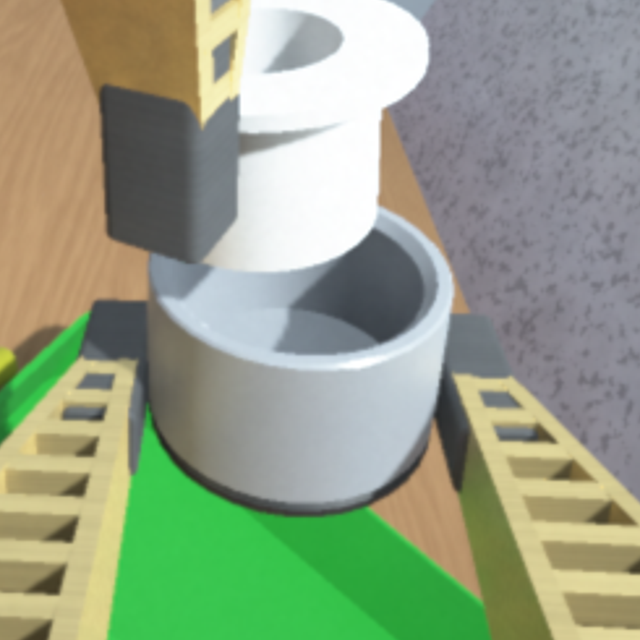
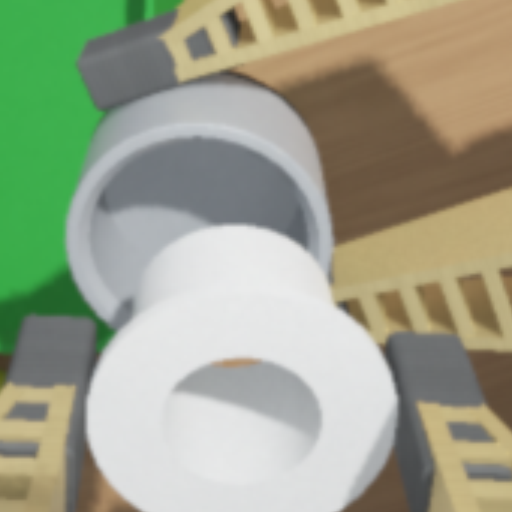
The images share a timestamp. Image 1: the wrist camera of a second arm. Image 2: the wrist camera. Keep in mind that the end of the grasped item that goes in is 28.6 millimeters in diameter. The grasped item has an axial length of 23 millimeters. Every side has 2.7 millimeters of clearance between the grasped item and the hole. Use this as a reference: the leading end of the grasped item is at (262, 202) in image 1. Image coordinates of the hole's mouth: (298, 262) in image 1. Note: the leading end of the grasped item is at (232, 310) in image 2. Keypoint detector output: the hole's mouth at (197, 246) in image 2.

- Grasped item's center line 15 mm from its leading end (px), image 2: (237, 380)
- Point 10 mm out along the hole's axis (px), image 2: (195, 281)
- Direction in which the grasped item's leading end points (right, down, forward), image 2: [0.02, -0.39, 0.92]
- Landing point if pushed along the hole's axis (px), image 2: (232, 268)
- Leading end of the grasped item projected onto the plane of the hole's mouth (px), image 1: (258, 276)
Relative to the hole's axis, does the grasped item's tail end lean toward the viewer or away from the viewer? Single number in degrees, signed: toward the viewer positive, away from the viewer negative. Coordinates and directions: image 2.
-3
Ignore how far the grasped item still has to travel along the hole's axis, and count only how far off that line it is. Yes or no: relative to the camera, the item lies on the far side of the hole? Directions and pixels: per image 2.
Yes
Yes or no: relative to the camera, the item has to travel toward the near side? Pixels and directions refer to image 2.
Yes
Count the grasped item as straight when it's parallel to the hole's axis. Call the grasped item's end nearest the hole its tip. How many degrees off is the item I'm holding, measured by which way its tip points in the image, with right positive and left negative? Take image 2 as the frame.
-3°
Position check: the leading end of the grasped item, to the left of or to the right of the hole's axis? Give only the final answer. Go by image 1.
Left
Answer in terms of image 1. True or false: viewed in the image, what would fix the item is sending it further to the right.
True
